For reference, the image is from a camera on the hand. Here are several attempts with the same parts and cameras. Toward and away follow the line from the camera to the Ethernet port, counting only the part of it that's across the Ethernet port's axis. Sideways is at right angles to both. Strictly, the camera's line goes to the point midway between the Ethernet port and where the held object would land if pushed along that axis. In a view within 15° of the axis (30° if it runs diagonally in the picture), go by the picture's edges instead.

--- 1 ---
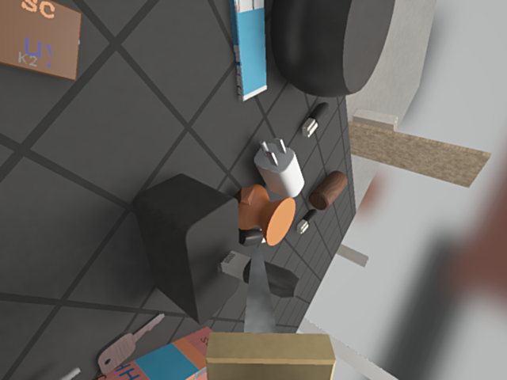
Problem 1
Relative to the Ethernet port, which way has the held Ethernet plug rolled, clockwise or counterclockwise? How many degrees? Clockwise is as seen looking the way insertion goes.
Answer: 0 degrees
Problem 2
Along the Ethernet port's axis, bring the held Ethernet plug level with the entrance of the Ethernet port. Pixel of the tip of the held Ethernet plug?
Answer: [225, 259]
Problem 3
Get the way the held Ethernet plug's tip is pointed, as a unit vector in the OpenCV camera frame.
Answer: [-0.88, -0.21, 0.43]

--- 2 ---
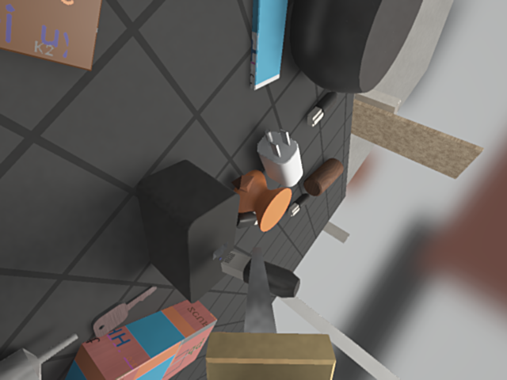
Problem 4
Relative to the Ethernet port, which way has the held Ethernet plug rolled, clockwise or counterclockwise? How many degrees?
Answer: 3 degrees clockwise
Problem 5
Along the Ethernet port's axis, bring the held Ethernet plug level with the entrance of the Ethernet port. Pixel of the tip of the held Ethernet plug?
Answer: [215, 251]
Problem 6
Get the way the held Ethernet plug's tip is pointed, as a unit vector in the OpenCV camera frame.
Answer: [-0.88, -0.21, 0.43]

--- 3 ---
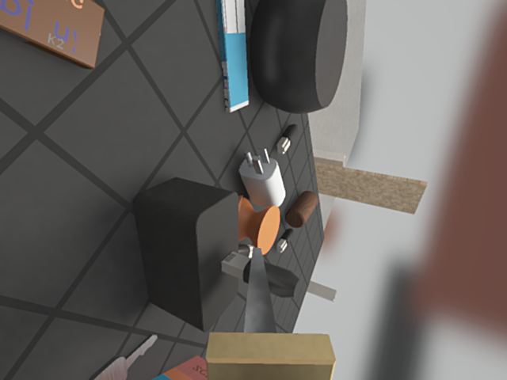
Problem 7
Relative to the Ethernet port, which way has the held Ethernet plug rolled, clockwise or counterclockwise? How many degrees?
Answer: 0 degrees
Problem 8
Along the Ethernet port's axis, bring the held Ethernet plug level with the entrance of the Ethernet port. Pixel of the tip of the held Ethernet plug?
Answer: [226, 260]
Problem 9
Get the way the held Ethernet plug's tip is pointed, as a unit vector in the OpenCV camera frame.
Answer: [-0.88, -0.21, 0.43]

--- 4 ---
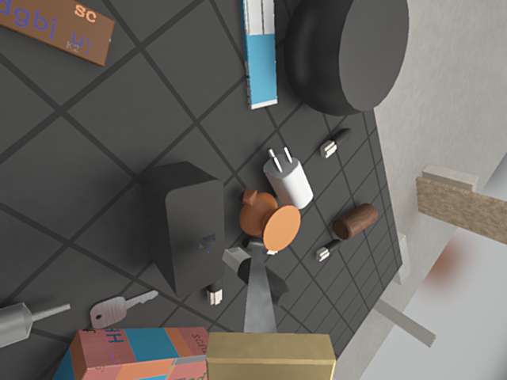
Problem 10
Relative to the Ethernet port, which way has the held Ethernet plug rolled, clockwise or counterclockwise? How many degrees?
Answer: 17 degrees clockwise
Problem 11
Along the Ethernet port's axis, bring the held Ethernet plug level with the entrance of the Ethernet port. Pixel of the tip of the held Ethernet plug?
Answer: [213, 237]
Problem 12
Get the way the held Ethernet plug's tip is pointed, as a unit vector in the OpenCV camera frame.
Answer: [-0.67, -0.38, 0.64]

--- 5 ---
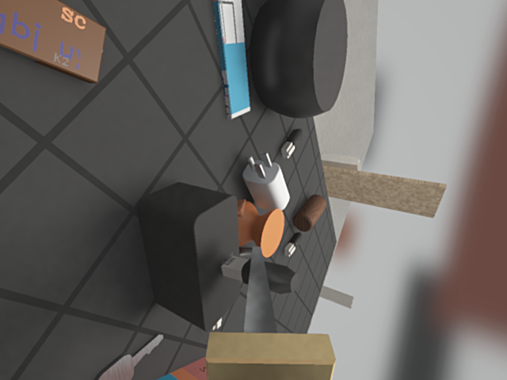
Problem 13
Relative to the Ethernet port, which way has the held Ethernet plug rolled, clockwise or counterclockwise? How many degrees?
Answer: 0 degrees
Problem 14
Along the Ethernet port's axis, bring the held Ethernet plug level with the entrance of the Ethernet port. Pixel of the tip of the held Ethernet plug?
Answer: [225, 264]
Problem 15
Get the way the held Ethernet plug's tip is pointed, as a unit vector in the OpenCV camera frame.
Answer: [-0.83, -0.05, 0.56]

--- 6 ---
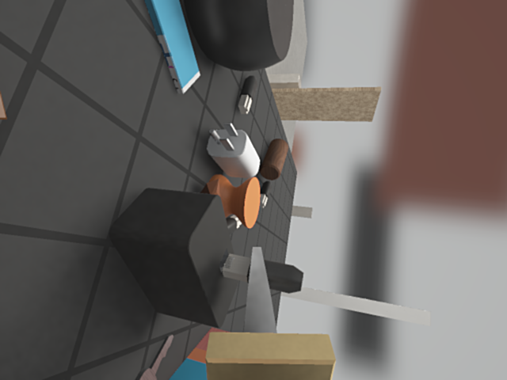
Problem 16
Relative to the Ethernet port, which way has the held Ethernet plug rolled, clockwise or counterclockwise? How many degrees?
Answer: 2 degrees counterclockwise
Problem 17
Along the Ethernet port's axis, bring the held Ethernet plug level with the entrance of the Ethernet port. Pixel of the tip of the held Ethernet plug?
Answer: [223, 264]
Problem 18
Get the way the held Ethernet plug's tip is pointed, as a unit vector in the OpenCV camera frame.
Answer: [-0.96, -0.14, 0.26]

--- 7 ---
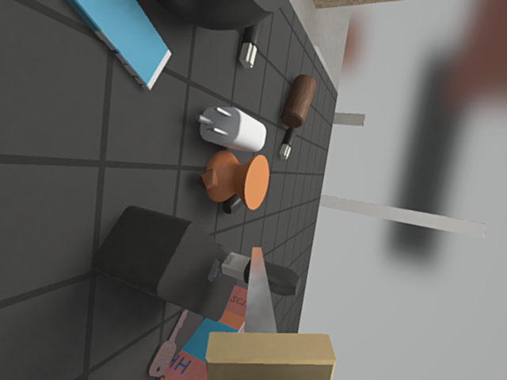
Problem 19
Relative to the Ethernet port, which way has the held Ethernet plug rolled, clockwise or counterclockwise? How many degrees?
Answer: 26 degrees clockwise
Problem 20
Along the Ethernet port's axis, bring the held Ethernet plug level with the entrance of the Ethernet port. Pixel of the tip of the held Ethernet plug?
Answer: [219, 259]
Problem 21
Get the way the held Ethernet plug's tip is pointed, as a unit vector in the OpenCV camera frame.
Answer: [-0.89, -0.17, 0.42]

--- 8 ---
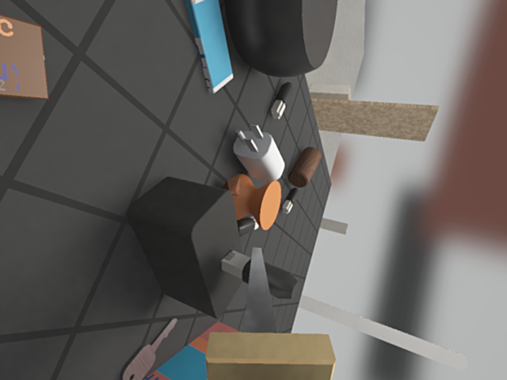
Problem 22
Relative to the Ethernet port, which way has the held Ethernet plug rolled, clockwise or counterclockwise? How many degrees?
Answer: 13 degrees clockwise
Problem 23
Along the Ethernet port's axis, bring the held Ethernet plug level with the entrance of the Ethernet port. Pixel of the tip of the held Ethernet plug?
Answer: [226, 259]
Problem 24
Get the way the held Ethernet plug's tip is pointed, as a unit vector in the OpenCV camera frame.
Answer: [-0.85, -0.24, 0.47]
